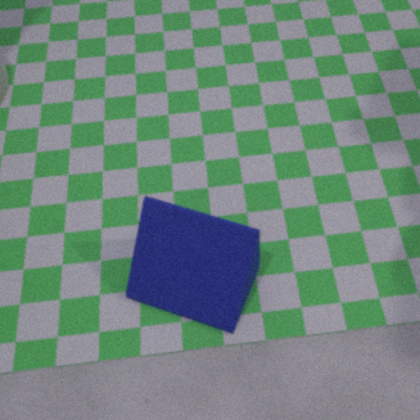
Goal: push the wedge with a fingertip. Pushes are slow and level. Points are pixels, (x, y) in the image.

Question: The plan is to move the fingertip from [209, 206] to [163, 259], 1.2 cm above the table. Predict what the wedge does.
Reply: It slides, and turns counterclockwise by about 40° (seen from above).
